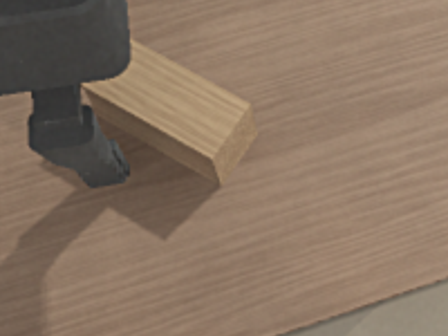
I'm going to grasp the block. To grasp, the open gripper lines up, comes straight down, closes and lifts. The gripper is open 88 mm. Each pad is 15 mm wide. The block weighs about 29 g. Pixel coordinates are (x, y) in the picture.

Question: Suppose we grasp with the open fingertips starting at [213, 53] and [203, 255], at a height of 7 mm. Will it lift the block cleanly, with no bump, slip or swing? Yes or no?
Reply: Yes
